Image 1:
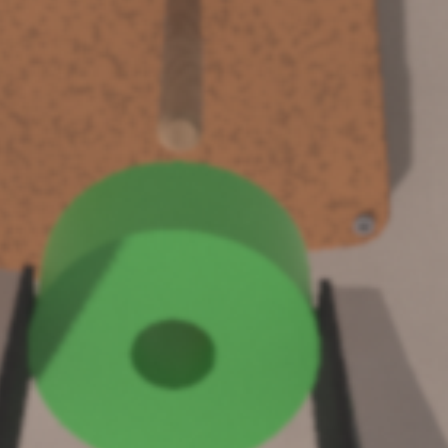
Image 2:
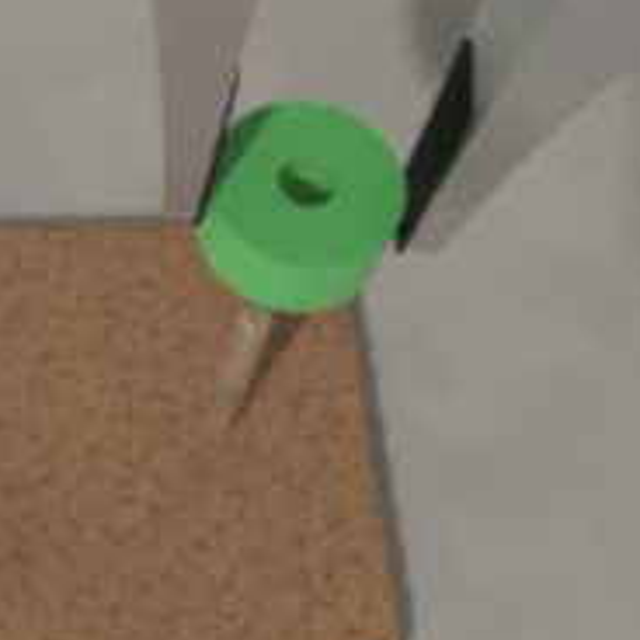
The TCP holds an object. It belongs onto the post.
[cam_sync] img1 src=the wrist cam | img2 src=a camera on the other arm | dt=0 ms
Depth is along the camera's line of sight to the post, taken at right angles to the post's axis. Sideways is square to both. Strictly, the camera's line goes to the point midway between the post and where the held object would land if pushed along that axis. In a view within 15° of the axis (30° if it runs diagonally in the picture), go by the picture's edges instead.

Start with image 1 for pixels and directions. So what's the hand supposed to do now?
It's lined up and straight, so push it straight on.
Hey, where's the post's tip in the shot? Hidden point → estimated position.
[180, 134]
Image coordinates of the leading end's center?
[175, 277]
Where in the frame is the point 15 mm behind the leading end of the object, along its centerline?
[173, 350]
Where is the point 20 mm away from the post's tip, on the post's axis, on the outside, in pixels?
[178, 204]
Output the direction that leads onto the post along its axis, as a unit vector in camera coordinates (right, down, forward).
[0.00, -0.46, 0.89]
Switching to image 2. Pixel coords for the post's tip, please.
[257, 315]
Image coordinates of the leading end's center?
[290, 228]
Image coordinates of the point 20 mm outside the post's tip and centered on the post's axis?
[275, 266]
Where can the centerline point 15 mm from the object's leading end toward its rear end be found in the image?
[306, 184]
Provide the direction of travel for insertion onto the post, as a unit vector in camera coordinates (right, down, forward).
[0.01, 0.48, 0.87]
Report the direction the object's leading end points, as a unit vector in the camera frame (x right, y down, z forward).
[0.01, 0.49, 0.87]
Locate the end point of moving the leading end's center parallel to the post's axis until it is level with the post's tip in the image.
[257, 319]
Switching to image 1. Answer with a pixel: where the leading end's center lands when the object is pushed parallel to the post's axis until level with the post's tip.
[179, 139]
